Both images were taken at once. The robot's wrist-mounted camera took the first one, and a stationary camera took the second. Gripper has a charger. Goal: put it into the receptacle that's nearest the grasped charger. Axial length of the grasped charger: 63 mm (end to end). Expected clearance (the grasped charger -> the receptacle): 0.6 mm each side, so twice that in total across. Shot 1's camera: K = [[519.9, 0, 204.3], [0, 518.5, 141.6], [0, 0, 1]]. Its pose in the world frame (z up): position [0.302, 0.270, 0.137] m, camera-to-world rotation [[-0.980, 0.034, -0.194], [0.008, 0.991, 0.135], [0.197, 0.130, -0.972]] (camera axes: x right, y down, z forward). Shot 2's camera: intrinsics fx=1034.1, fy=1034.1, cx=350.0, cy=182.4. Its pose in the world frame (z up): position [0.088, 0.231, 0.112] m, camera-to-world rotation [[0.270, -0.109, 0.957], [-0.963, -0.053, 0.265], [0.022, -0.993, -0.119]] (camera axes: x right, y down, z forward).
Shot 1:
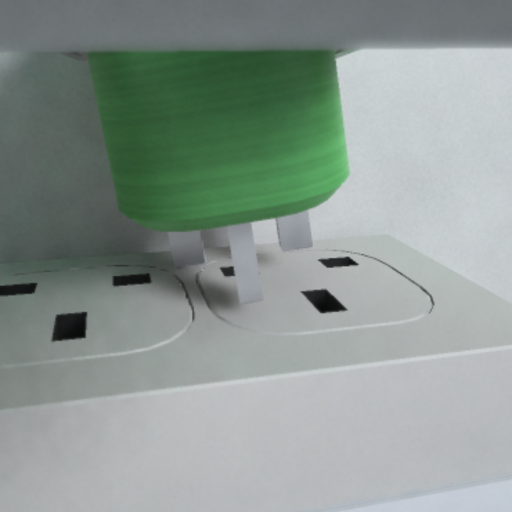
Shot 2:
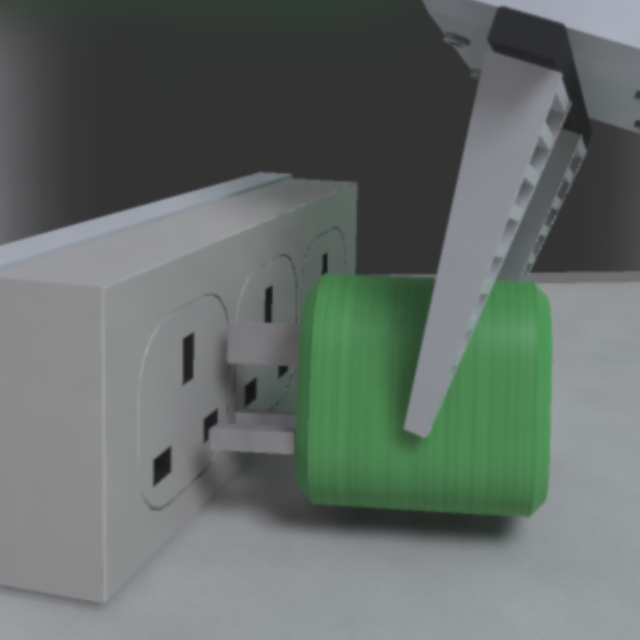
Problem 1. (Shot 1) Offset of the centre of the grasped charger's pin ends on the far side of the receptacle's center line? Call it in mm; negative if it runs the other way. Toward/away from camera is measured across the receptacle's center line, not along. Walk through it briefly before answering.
Shot 1: tip at (246, 274), receptacle at (307, 284)
Shot 2: tip at (227, 379), receptacle at (188, 396)
Let g be the gap along the axis, d the offset away from shot 1's camera, and s the offset to the right in shot 1
s ≈ -11.5 mm
In shot 1 it looks 0.9 mm out along the axis: 0.92 g + 0.39 d + 0.02 s = 0.9
In shot 2 it looks -4.2 mm across the axis (down is positive): 1.0 d + 0.01 s = -4.2
Solving: g = 3.0 mm, d = -4.1 mm
=> -4.1
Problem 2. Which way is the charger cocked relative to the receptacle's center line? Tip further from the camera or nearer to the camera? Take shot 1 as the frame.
further
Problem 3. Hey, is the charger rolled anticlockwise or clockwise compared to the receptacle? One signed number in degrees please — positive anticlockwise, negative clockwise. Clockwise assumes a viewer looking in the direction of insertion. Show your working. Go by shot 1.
Across its tip, its midline runs from (172, 286) to (321, 263)
Matched to the receptacle, that would run from (173, 293) to (316, 257)
So it's rolled about 12° clockwise
=> -12
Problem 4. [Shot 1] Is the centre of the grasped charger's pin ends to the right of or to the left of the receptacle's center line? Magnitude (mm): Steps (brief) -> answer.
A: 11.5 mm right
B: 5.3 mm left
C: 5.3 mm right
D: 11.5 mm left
Tip at (246, 274), receptacle at (307, 284)
Gap along the axis ≈ 2.9 mm
Pushed straight in, it lands at (246, 289)
Its miss has a component of 60.5 px to the left
Scale that way ≈ 5.28 px/mm
Offset = 60.5 / 5.28 = 11.5 mm
=> D
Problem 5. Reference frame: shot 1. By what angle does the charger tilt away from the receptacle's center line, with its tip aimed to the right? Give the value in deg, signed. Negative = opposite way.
+9
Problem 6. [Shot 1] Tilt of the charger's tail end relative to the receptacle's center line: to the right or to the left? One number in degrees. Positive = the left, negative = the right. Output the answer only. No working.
+9
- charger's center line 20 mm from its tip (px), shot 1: (229, 173)
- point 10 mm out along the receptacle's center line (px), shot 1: (308, 234)
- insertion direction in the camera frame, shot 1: [0.01, 0.99, 0.13]
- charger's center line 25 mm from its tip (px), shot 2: (350, 385)
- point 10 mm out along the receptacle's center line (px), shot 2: (237, 402)
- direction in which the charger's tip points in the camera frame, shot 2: [-0.99, -0.03, 0.11]
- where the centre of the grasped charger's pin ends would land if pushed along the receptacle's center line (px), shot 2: (213, 378)
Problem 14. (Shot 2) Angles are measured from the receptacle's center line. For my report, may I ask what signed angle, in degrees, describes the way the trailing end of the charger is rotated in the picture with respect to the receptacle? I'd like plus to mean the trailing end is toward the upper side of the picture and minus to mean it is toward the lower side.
+3°
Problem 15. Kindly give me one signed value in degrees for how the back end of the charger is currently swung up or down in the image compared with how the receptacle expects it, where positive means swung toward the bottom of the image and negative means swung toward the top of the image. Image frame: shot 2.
-3°
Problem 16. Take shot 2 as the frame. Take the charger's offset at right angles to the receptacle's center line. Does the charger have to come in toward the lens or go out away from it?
in
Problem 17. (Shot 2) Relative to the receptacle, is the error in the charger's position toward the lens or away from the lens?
Away from the lens
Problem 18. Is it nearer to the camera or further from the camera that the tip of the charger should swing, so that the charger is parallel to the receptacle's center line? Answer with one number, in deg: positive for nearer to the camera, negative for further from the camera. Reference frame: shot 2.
-9
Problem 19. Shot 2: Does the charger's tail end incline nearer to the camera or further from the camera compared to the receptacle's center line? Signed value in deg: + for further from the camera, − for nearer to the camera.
+9
